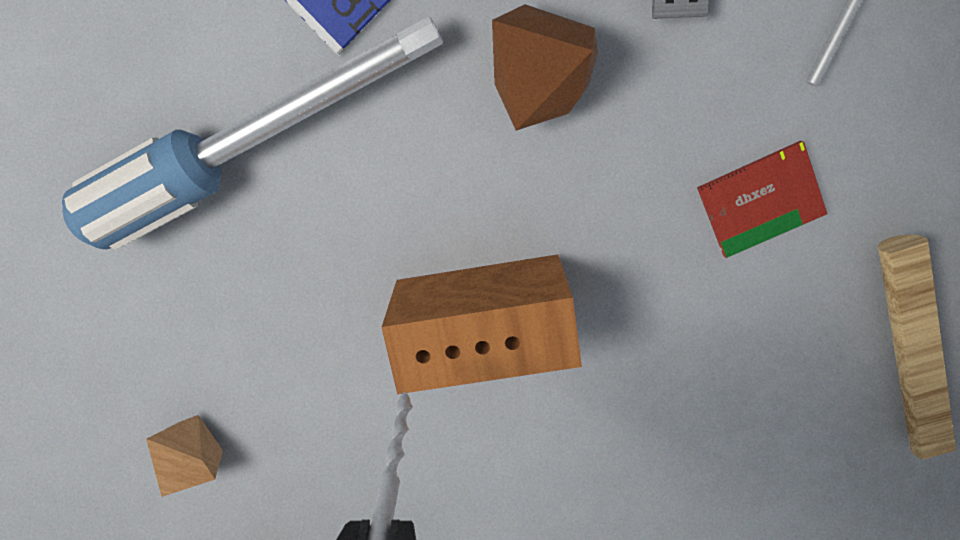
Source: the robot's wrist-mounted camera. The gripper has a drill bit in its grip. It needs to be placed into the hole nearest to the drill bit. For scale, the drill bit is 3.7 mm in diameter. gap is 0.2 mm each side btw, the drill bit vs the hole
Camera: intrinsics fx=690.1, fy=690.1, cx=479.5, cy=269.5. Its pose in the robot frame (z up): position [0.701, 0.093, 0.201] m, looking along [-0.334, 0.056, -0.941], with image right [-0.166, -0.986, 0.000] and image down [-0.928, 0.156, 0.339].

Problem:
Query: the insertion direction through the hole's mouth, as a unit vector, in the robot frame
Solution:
[0.00, 0.00, -1.00]
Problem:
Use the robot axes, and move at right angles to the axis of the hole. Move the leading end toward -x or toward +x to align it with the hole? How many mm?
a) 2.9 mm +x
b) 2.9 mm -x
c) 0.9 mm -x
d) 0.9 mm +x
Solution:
c
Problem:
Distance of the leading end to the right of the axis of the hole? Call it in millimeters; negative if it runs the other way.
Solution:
-2.2
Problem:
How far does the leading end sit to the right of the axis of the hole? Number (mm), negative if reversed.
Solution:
-2.2
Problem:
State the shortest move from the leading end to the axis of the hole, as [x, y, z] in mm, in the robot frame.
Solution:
[-0.9, -2.0, 0.0]
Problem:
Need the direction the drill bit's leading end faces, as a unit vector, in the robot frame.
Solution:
[0.00, 0.00, -1.00]
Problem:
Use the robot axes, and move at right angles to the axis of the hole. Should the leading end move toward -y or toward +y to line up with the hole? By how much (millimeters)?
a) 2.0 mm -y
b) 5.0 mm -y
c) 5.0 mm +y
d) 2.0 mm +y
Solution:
a
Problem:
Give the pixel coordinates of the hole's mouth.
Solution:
(423, 356)
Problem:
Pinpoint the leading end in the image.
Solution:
(406, 398)
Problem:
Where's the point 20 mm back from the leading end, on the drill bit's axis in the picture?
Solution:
(396, 448)
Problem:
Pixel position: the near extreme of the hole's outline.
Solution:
(424, 349)
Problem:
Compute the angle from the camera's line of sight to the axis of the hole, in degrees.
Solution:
27.4
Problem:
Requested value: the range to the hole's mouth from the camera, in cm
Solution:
18.6 cm
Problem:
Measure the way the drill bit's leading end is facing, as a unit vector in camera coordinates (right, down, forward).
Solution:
[0.00, -0.34, 0.94]
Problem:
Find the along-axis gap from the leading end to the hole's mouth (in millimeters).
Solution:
22.8
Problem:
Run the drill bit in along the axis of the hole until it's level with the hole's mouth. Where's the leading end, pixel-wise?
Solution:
(414, 354)
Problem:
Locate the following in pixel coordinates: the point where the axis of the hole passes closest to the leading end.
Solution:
(415, 400)
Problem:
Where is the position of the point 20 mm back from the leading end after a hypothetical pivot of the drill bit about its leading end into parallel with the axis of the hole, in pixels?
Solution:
(396, 448)
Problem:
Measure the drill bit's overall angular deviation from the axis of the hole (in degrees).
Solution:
0.0
